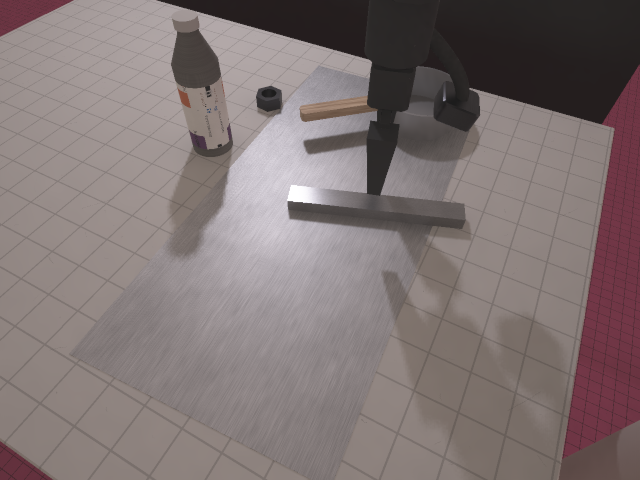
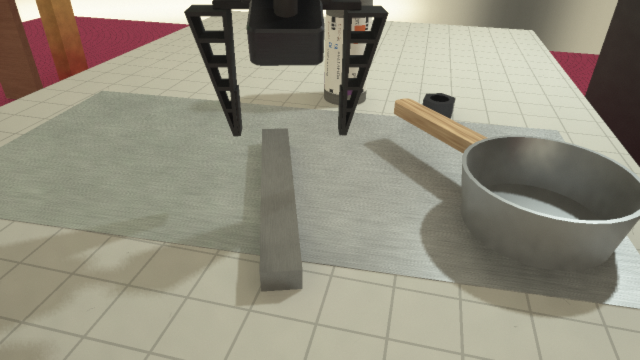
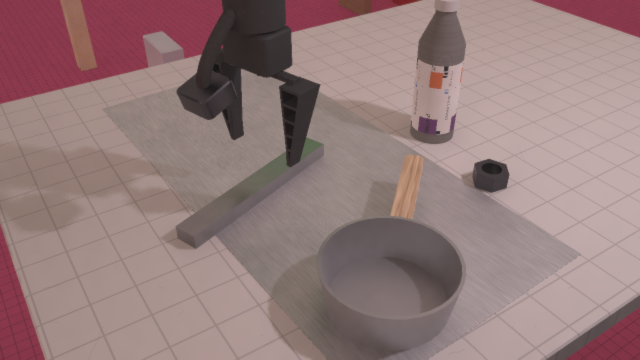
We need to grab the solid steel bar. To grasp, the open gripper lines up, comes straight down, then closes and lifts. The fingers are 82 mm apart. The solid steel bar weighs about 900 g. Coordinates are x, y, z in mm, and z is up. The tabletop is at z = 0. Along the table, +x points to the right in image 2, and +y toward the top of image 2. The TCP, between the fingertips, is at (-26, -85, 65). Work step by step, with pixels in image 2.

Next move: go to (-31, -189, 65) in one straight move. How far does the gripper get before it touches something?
Path of the gripper's tip: (290, 132) to (273, 201)
Height above the table: 65 mm to 65 mm
Nothing is in the way.
Answer: All the way
